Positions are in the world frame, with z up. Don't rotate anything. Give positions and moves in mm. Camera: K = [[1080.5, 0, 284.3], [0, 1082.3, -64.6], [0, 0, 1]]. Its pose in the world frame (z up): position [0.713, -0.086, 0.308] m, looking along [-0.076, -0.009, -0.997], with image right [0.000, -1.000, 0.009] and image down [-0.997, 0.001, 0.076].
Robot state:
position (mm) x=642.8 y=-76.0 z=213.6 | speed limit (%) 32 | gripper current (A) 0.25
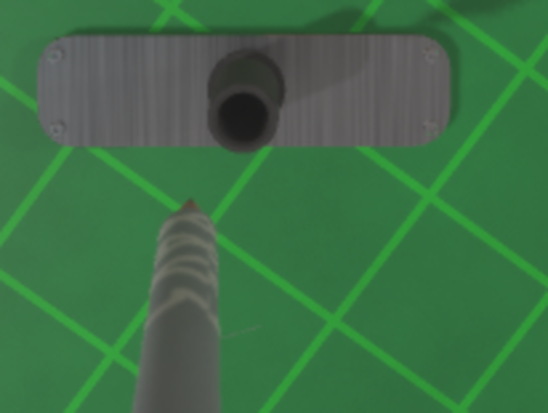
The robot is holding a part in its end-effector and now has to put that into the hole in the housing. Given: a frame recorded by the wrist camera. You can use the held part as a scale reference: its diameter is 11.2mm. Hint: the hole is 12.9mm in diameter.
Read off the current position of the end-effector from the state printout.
x=642.8 y=-76.0 z=213.6
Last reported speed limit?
32%
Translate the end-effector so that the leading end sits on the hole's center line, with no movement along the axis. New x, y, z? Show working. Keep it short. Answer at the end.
Now at x=642.8 y=-76.0 z=213.6
Move by x=8.8 y=-10.3 z=0.0
x: 642.8 + 8.8 = 651.6
y: -76.0 - 10.3 = -86.3
z: 213.6 + 0.0 = 213.6
So: x=651.6 y=-86.3 z=213.6
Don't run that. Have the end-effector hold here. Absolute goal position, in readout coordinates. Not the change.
x=642.8 y=-76.0 z=213.6
